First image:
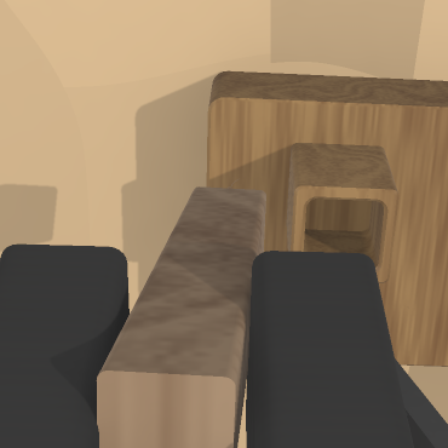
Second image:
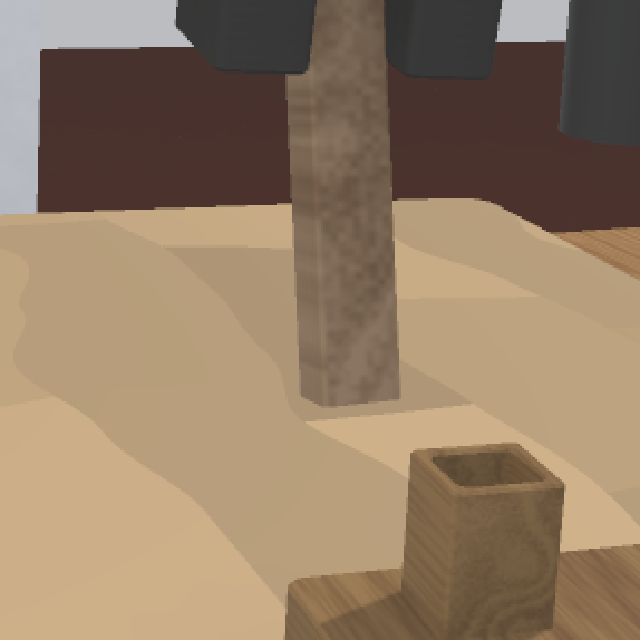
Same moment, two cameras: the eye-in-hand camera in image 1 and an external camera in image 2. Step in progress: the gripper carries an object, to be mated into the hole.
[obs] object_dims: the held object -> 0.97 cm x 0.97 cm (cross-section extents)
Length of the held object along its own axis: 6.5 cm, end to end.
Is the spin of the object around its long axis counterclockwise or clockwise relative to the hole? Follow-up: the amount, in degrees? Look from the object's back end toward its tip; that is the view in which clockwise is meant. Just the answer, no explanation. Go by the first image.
0 degrees
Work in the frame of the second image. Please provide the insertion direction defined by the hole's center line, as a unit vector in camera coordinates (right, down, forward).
[-0.07, 0.97, 0.22]
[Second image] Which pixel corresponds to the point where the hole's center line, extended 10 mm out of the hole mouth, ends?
[493, 387]
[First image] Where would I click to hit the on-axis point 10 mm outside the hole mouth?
[348, 267]
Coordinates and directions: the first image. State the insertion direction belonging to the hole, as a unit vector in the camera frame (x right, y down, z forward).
[-0.01, -0.47, 0.88]
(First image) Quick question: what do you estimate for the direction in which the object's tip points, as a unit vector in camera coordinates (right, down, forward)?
[0.02, -0.31, 0.95]
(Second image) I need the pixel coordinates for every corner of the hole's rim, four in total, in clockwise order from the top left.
[427, 453], [510, 446], [547, 479], [462, 486]
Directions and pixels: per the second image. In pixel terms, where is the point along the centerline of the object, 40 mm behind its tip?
[335, 59]
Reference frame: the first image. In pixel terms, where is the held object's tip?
[228, 224]
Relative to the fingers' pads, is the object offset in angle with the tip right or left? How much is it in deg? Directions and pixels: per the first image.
right, 4 degrees
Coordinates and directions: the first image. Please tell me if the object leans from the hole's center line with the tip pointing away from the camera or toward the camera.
away
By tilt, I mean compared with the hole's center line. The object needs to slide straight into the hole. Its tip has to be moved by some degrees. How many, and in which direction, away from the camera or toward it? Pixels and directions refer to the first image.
11 degrees, toward the camera.
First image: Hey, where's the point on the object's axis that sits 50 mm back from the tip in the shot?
[188, 359]
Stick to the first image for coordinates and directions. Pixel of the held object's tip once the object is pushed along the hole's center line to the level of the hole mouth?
[230, 200]
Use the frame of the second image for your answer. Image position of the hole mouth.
[487, 466]
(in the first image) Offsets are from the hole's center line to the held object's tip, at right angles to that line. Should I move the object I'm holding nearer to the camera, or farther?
I should move it farther.
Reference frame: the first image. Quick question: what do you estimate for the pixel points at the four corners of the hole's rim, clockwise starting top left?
[307, 199], [385, 202], [377, 272], [302, 269]
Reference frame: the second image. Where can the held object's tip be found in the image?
[350, 397]
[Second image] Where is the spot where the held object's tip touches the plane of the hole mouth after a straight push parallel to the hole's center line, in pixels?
[346, 461]
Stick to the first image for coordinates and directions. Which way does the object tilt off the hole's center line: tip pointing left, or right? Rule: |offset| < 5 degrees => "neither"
neither
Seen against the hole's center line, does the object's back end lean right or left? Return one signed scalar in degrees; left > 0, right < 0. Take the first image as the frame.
1
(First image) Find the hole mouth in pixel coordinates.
[343, 236]
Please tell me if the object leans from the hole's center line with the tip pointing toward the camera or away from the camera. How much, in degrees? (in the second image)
toward, 9 degrees
